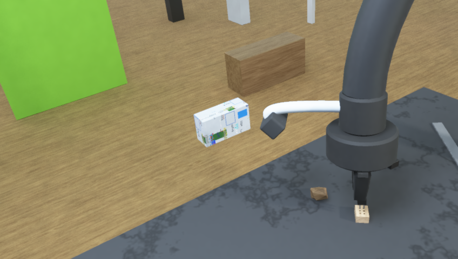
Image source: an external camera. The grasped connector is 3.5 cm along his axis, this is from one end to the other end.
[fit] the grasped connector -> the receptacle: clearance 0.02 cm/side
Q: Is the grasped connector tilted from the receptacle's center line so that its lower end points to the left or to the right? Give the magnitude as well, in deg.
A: Can't tell exactly from this view: somewhere between 3° left and 32° right. I'd look again from closer, or from another side.

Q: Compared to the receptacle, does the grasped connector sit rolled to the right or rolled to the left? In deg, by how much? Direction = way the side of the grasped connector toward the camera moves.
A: Can't tell exactly from this view: somewhere between 7° left and 33° right. I'd look again from closer, or from another side.

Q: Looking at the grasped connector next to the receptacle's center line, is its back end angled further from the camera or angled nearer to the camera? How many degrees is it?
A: Hard to tell from this view: probably between 16° nearer and 21° further. A closer look or another angle would help.

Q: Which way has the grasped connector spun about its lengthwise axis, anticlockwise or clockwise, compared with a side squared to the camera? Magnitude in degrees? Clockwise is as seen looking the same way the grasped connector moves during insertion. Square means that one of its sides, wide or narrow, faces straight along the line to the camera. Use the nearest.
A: Unclear from this view: probably between 26° clockwise and 13° anticlockwise. I'd look again from closer, or from another side.

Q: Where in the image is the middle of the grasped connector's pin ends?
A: (361,205)

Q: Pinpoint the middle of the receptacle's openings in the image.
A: (361,210)

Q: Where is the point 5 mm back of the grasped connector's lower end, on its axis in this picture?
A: (361,203)

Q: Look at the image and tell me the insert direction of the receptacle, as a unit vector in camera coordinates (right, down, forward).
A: [0.11, 0.84, 0.53]

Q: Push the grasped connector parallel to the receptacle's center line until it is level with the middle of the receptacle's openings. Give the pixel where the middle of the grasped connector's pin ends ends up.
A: (361,210)

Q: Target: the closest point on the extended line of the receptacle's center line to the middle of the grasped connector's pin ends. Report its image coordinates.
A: (362,206)
